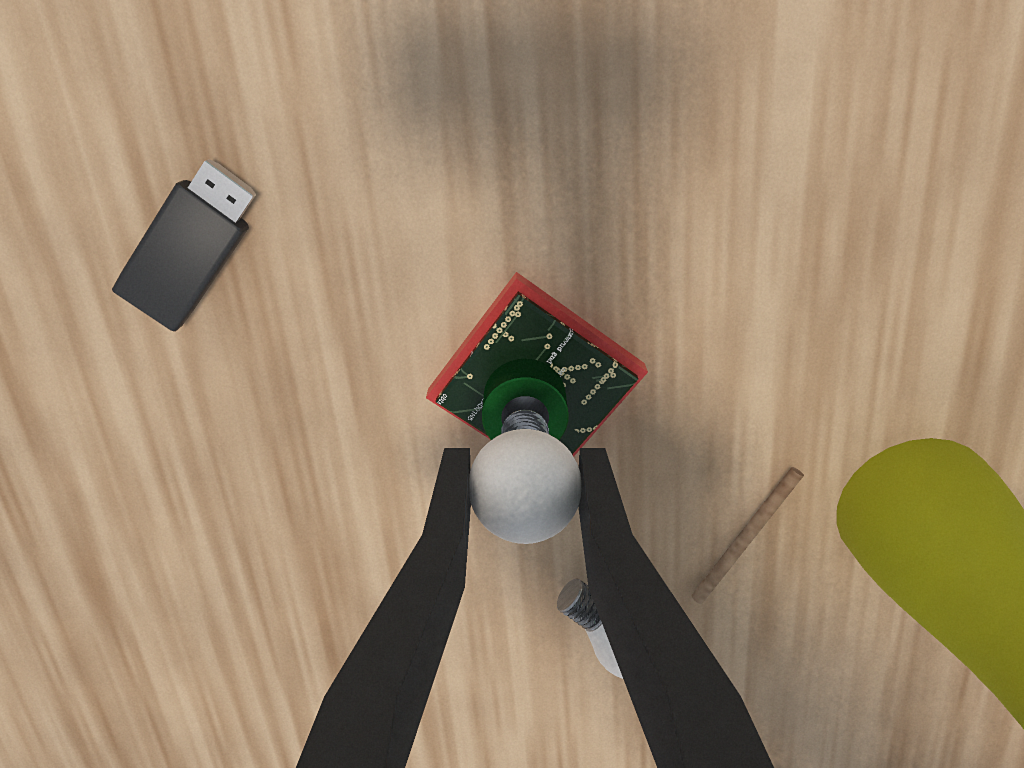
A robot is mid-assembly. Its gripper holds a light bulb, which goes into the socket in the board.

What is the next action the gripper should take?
It's lined up and straight, so guide it straight in.

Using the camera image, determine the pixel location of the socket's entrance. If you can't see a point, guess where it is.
[525, 417]

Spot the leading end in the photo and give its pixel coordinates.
[525, 429]

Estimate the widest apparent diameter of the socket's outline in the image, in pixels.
48

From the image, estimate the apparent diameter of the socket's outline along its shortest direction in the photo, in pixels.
42

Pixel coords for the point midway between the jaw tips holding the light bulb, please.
[524, 473]

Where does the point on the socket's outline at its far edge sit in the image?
[525, 438]

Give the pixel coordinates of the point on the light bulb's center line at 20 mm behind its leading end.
[524, 470]

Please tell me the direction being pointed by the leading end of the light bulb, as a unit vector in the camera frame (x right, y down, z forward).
[0.02, -0.41, 0.91]

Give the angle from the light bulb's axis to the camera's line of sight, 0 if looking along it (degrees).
28

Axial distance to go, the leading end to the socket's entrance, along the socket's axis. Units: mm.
7 mm

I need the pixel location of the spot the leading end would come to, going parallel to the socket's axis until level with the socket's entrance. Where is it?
[524, 417]

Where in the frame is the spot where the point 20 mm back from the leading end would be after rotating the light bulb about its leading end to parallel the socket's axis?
[525, 470]
